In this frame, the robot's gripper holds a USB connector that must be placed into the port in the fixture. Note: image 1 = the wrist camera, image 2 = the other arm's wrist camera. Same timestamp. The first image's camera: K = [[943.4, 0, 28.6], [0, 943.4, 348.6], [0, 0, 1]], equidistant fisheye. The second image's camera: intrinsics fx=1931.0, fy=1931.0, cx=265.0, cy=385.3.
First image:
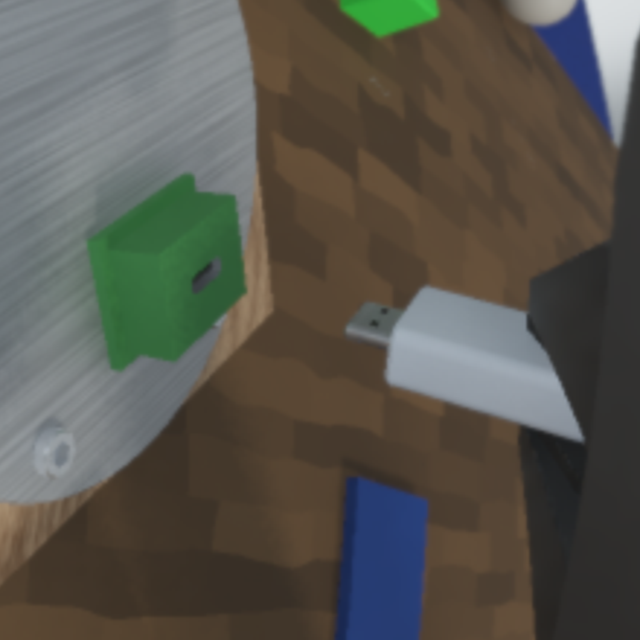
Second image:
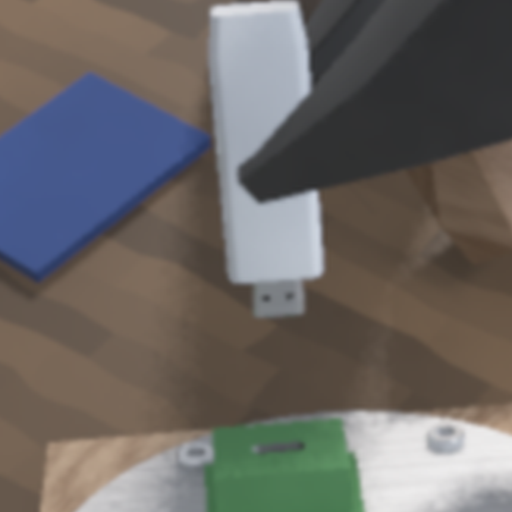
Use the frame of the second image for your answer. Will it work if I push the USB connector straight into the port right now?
No. Swing the USB connector's tail end 7° nearer to the camera, pivoting on its tip. Move the USB connector 1.7 mm to the left and 2.4 mm nearer to the camera. Then slide it straight in.
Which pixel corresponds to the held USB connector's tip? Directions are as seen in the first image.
(355, 319)
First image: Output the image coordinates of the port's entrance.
(206, 275)
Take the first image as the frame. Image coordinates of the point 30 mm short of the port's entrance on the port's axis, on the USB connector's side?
(407, 304)
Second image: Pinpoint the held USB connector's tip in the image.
(279, 314)
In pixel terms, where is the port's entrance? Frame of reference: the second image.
(279, 447)
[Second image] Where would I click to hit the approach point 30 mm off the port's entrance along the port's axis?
(266, 283)
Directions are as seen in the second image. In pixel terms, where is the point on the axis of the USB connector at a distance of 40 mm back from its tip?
(259, 66)
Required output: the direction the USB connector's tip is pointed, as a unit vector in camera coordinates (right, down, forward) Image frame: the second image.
[0.08, 0.92, 0.38]
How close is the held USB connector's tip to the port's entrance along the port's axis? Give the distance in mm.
23.3 mm
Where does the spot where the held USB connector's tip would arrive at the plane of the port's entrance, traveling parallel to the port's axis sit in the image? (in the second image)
(289, 439)
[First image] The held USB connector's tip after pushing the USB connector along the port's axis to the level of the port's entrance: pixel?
(202, 295)
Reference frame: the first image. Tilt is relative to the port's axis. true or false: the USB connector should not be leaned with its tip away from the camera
false
